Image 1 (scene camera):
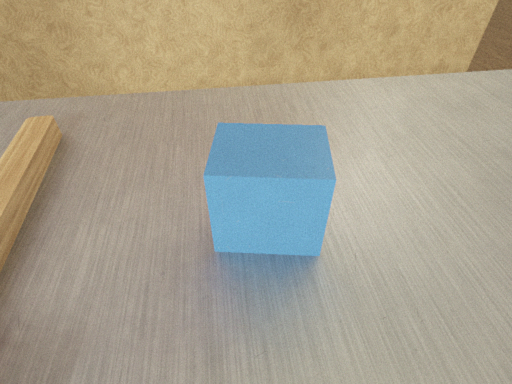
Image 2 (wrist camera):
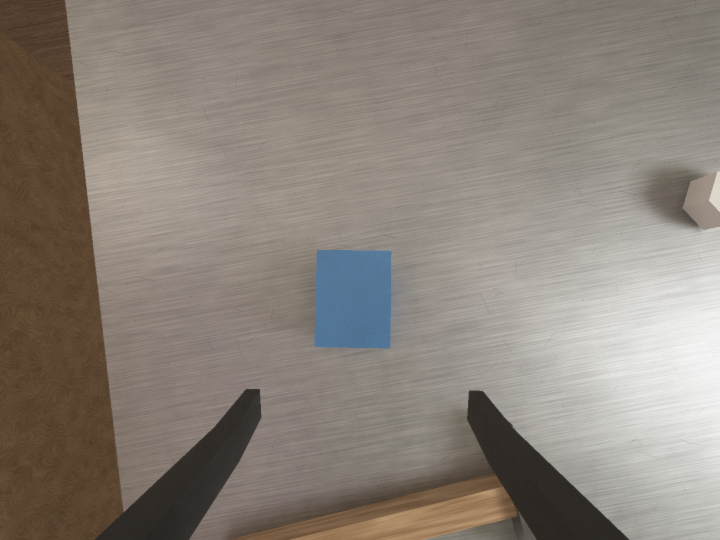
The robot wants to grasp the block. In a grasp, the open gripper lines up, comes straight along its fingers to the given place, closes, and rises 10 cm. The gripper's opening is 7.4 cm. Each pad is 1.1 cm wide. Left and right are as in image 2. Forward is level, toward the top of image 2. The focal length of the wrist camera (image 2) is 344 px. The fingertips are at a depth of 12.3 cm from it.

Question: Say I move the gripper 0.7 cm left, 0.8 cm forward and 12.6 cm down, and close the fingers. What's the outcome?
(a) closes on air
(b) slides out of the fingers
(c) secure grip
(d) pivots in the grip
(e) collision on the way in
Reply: c

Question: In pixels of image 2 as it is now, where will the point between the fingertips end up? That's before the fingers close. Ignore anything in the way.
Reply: (354, 340)

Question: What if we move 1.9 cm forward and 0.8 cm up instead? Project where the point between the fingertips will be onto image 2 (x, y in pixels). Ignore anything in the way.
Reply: (363, 352)

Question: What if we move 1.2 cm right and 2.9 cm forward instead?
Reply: (396, 321)

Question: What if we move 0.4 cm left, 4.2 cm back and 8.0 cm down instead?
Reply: (357, 435)

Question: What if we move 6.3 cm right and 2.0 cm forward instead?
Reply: (538, 346)
